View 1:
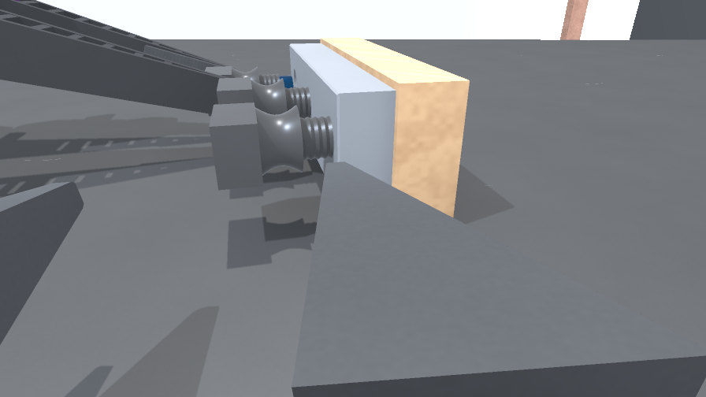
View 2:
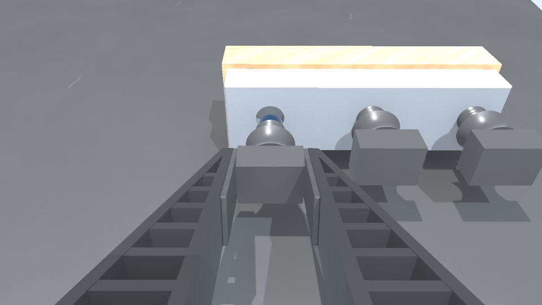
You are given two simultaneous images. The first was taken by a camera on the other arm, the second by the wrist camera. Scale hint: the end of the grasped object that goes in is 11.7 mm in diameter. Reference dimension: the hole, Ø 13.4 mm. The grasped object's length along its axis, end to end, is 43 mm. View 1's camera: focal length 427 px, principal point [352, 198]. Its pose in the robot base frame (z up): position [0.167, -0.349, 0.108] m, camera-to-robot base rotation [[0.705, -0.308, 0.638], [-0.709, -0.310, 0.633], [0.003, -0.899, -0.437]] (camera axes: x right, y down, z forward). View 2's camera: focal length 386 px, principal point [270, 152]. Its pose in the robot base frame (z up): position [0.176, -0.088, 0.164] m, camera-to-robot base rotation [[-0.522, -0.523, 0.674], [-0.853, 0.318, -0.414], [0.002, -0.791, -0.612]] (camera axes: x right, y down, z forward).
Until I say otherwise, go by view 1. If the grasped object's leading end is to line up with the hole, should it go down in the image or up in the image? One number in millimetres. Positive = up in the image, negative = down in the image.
2.2
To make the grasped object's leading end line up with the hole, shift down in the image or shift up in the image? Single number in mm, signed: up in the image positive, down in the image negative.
2.2
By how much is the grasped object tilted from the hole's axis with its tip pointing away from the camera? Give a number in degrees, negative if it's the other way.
0
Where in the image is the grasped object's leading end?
[292, 86]
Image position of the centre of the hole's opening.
[295, 82]
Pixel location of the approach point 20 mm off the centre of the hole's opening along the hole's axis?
[256, 84]
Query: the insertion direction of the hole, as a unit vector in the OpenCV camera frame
[0.97, -0.10, 0.21]
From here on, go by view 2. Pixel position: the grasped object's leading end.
[270, 124]
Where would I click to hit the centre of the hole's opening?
[270, 118]
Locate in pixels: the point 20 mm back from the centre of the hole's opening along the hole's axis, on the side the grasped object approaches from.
[270, 143]
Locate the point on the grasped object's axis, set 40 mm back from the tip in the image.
[270, 181]
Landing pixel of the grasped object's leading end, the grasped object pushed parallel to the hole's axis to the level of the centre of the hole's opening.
[270, 122]
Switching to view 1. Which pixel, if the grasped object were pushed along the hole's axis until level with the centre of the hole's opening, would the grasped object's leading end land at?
[295, 86]
